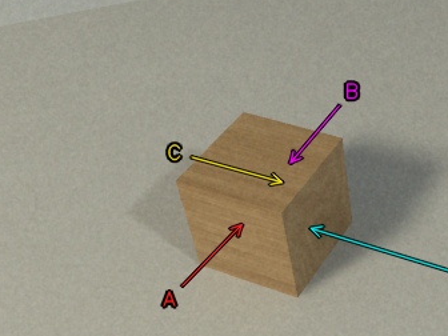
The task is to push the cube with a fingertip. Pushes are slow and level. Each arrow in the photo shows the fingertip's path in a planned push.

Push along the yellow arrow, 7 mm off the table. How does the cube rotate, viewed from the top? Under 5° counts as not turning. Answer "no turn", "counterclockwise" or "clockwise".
clockwise
